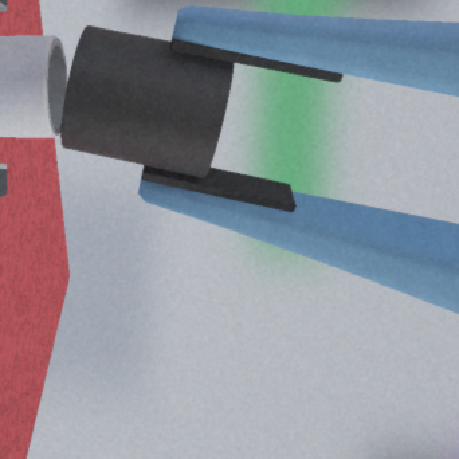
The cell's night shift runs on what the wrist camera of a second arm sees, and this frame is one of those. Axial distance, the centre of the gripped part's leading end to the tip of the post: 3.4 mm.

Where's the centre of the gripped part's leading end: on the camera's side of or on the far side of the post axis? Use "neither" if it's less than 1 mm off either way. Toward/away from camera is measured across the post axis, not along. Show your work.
Leading end at [75, 87], post at [57, 87]
Gap along the axis ≈ 3.4 mm
Pushed straight on, it lands at [57, 87]
Its miss has a component of 0.2 px away from the camera
Scale that way ≈ 1.18 px/mm
Offset = 0.2 / 1.18 = 0.2 mm
Answer: neither
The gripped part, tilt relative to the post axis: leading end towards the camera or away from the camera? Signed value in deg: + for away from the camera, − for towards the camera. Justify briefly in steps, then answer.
If it were straight, the gripped part would be seen about 79° from end-on
It's seen about 83° from end-on
Its tail end leans 83 - 79 = 4° away from the camera, so its leading end points towards the camera
Answer: -4
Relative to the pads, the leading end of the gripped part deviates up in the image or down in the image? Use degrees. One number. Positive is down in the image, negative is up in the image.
0
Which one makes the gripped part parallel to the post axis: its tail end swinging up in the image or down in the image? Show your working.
Leading end at [75, 87]
20 mm back along its center line: [180, 108]
If it were straight, that would be at [183, 87]
The difference has a component of 21.5 px down in the image
At about 5.5 px/mm, that's 21.5 / 5.5 = 3.9 mm
Its tail end leans asin(3.9 / 20) = 11° that way, so its leading end points up in the image
Answer: Up
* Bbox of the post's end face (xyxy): [45, 35, 68, 137]
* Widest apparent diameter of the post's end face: 102 px
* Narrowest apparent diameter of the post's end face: 23 px
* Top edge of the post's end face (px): [57, 35]
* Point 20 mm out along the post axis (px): [164, 87]
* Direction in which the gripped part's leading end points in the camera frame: [-0.97, -0.21, 0.10]
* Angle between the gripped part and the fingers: 0°
